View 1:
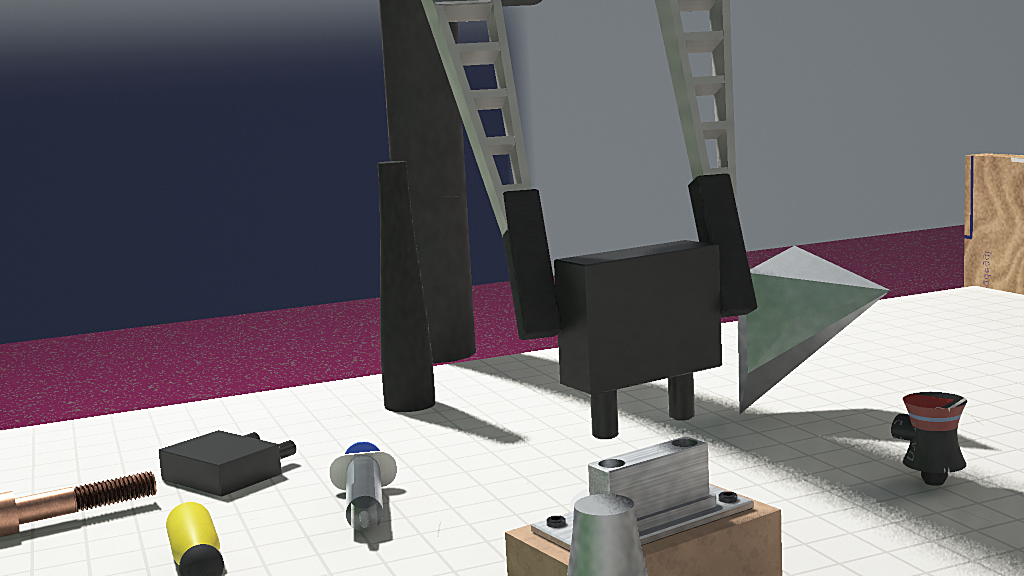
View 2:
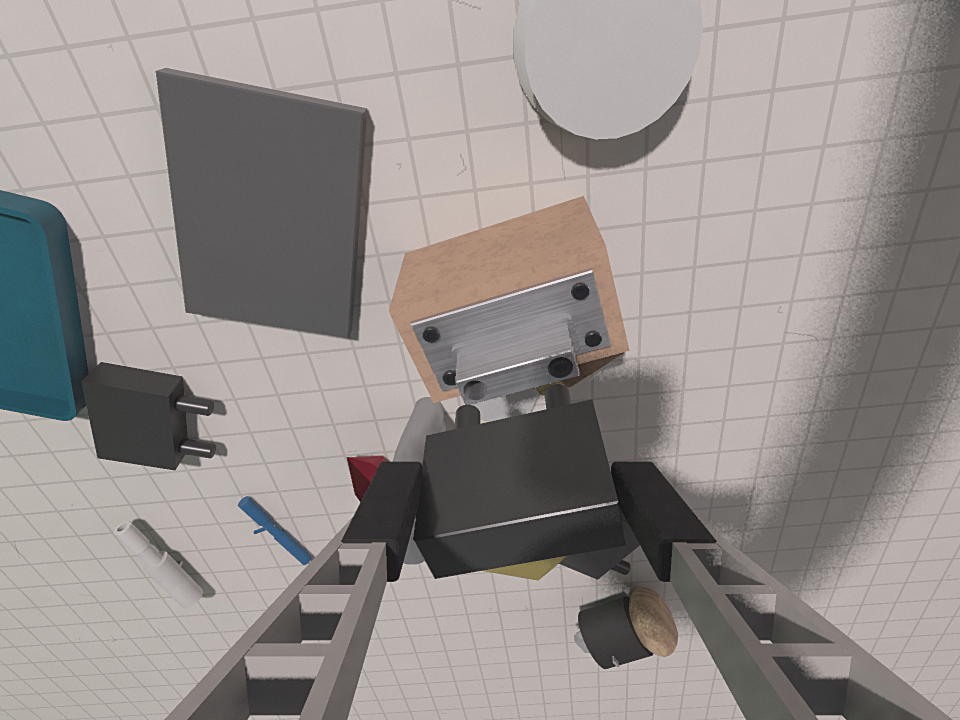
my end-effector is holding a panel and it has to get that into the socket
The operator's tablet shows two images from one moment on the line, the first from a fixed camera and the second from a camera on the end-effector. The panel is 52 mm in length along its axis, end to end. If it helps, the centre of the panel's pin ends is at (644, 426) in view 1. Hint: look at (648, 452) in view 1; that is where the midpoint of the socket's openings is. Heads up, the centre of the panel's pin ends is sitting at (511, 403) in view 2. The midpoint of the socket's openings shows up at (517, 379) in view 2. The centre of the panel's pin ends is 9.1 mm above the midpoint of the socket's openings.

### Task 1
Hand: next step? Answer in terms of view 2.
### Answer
Roll the panel 3 degrees anticlockwise, as seen from its back end. Move the panel 2.2 mm to the right and 2.2 mm toward the viewer. Then guide it straight in.
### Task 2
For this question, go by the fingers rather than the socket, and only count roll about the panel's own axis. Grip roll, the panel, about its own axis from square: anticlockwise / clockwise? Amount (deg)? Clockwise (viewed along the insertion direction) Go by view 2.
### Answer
16 degrees anticlockwise
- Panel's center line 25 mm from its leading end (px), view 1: (641, 343)
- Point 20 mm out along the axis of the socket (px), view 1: (646, 387)
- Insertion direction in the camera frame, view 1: [0.06, 0.98, 0.17]
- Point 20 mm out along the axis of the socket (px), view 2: (520, 420)
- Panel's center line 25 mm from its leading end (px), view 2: (515, 461)
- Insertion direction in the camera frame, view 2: [0.00, -0.57, 0.82]
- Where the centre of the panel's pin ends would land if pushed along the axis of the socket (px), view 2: (510, 385)
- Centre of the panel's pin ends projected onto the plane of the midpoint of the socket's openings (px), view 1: (645, 456)
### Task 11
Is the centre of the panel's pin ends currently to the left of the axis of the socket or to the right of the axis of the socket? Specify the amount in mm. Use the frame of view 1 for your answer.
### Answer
1.0 mm left
